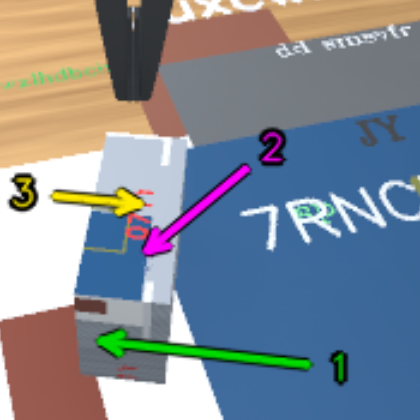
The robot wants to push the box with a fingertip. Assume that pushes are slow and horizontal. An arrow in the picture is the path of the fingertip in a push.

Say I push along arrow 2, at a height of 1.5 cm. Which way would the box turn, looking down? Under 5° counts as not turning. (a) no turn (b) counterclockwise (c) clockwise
b
